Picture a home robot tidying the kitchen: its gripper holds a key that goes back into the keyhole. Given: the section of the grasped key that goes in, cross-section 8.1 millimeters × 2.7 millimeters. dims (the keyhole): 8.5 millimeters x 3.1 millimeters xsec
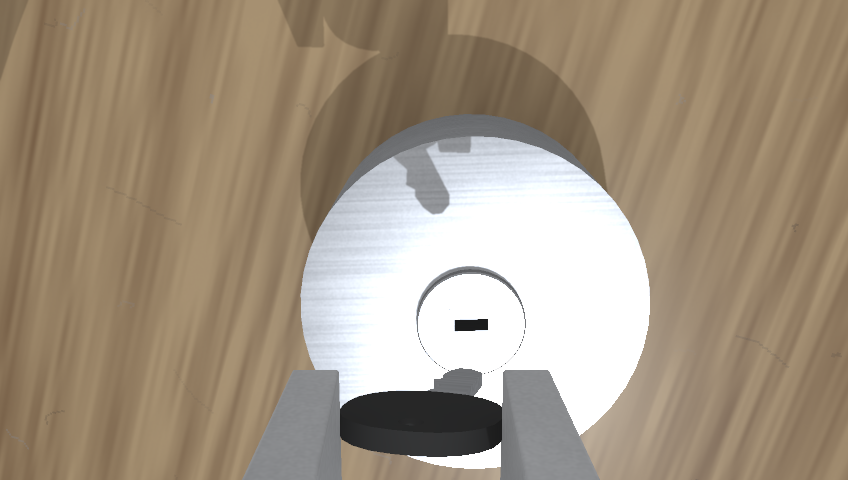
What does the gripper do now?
Swing the key's tail end 11° to the right and 12° away from the viewer, pivoting on its tip. Twist it 2° anticlockwise, as seen from its tail end. Move the key 2.1 mm to the right and 6.6 mm away from the viewer. Then push it straight in.
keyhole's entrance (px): [471, 325]
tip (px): [465, 374]
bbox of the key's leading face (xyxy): [459, 367, 471, 381]
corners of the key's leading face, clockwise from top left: [459, 367], [471, 368], [470, 381], [459, 380]
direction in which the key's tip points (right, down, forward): [0.23, -0.05, 0.97]
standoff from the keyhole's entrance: 48.2 mm
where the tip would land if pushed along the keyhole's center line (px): [461, 301]
